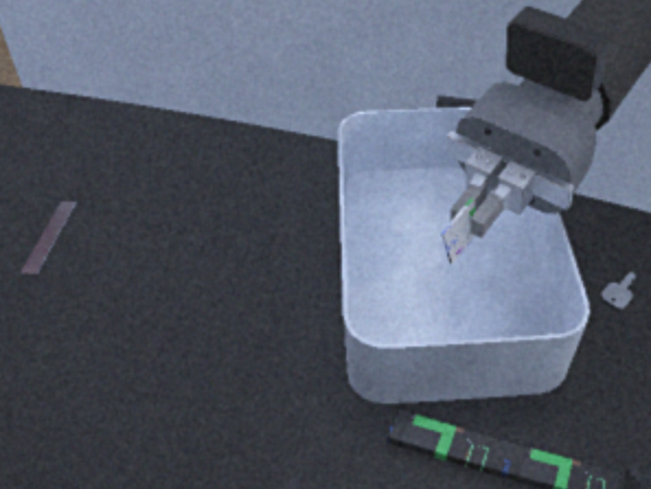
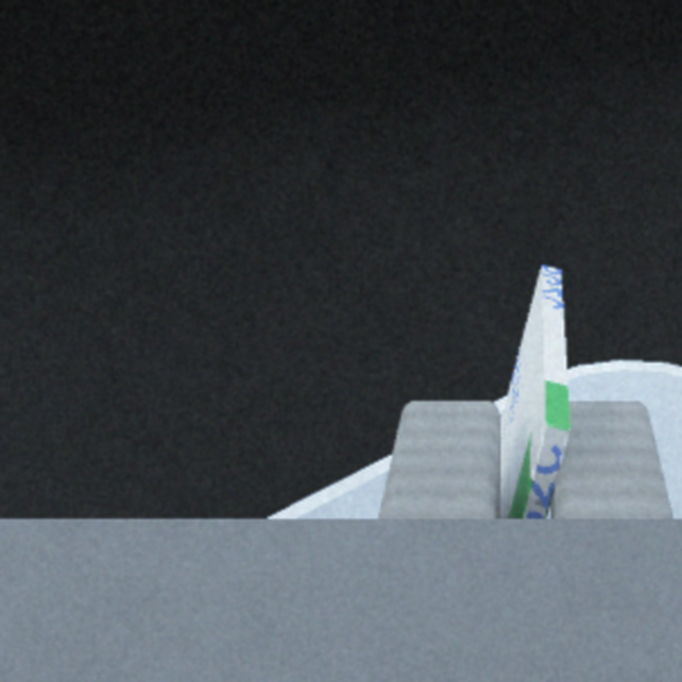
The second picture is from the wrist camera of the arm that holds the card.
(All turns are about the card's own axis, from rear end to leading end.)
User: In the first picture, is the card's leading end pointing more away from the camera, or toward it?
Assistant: Toward
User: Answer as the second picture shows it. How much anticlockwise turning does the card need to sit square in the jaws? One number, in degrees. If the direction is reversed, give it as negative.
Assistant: 14
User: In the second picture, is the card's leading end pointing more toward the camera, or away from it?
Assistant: Away
